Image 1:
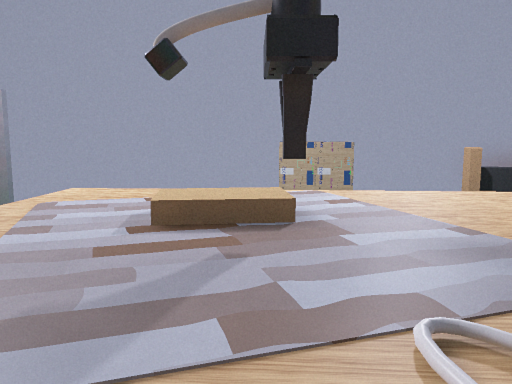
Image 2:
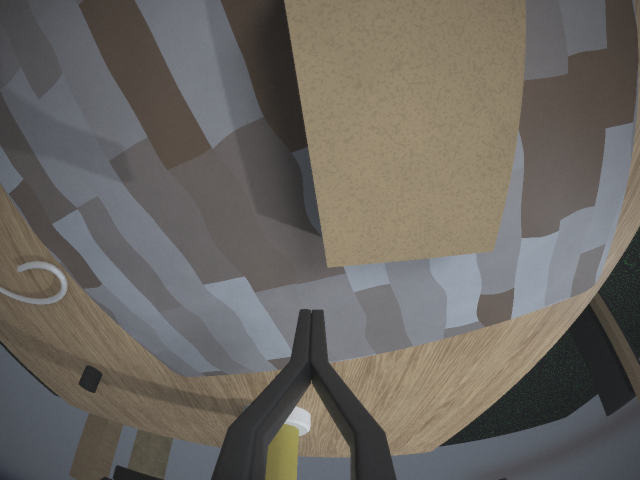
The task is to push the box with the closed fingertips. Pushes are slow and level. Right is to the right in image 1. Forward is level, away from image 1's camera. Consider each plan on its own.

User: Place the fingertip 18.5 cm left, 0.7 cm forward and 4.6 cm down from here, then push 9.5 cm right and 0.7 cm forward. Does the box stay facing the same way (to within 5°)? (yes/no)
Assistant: no

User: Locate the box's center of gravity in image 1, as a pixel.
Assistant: (222, 204)

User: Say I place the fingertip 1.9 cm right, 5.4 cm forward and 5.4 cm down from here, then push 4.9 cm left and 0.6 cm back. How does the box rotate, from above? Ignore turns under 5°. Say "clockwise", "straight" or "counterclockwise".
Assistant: straight

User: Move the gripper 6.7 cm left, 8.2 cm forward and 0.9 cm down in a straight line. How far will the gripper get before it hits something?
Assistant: All the way

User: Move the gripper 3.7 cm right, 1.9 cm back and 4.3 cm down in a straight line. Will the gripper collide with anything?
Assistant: No.

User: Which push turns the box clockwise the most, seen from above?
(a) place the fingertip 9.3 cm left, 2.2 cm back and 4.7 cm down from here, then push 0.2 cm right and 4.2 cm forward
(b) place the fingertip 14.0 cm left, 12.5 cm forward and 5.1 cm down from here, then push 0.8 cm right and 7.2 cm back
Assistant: (a)
